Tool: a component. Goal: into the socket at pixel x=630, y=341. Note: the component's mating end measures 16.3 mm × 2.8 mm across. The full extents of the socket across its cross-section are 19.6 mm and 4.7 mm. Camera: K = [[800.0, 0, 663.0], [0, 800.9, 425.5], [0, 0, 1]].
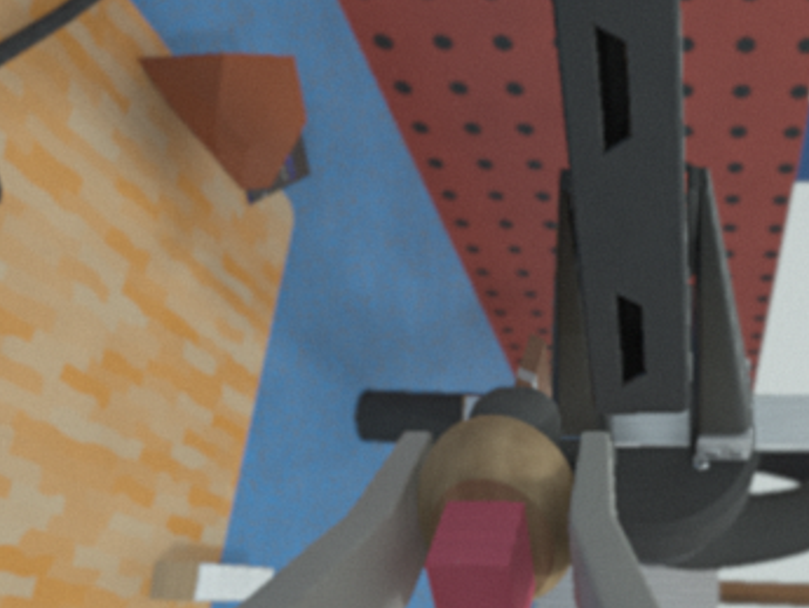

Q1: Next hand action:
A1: Tilt the component's tail end 4.3° nearer to the camera, pivoting on its tip. Roll it 2.5° anticlockwise, as seen from its tail end. Shift the component 15.7 mm to the right and 9.2 mm nearer to the camera. Then guide it straight in.
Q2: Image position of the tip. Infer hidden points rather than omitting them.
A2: [541, 367]
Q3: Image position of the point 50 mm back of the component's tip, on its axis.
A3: [492, 547]
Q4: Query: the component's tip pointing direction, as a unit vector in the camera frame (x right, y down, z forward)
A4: [0.02, -0.59, 0.81]
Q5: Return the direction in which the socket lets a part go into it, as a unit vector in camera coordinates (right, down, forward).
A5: [0.03, -0.53, 0.85]
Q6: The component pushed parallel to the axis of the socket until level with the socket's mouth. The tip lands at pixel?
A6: [544, 361]
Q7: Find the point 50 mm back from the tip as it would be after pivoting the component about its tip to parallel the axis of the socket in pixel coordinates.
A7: [486, 527]
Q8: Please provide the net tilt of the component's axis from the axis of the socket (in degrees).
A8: 4.5°
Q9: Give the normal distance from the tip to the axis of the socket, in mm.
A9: 18.1 mm
